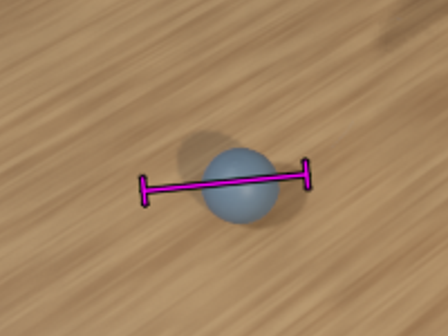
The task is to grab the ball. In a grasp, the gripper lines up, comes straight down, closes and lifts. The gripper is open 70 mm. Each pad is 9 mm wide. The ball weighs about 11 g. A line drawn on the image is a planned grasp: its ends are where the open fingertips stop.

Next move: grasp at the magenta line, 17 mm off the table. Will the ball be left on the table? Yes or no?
No
